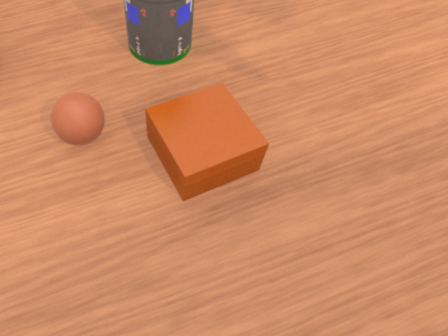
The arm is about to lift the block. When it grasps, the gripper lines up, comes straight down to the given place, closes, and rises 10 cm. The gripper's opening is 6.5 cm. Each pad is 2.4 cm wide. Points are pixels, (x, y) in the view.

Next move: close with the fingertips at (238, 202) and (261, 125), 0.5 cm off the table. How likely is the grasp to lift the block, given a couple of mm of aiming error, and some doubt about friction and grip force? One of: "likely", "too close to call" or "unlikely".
unlikely
